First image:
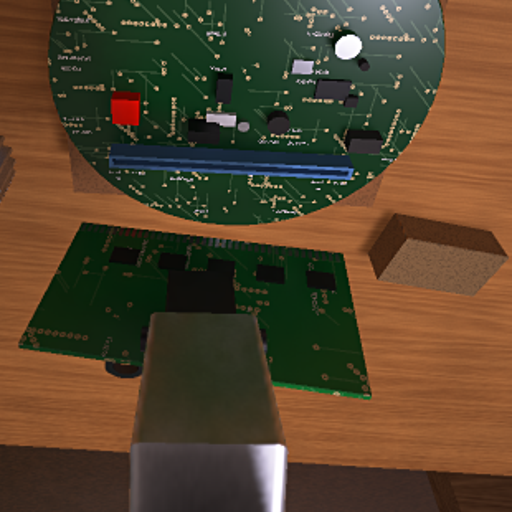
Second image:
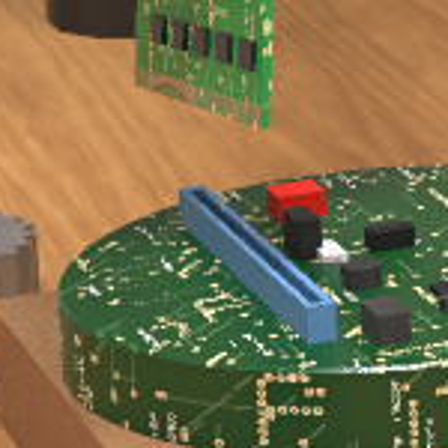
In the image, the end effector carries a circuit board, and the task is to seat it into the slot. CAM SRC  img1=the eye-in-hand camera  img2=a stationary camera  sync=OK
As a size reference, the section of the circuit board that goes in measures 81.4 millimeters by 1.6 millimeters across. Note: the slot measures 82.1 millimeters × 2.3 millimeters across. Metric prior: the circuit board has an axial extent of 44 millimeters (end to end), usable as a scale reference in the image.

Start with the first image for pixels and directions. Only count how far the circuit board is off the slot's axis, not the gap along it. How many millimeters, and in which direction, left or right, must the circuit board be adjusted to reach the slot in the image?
8 mm, right

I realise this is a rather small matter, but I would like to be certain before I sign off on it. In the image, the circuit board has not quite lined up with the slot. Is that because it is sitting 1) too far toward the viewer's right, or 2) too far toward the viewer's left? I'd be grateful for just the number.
2

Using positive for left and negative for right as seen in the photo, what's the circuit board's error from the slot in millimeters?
+8 mm

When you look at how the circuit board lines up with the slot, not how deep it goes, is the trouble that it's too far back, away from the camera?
Yes

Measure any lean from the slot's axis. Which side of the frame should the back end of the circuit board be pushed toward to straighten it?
Right

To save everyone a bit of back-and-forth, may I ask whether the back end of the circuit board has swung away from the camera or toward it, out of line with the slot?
Toward

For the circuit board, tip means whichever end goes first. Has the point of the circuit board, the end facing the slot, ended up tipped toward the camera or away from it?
Away from it

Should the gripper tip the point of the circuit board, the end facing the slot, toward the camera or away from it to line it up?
Toward the camera
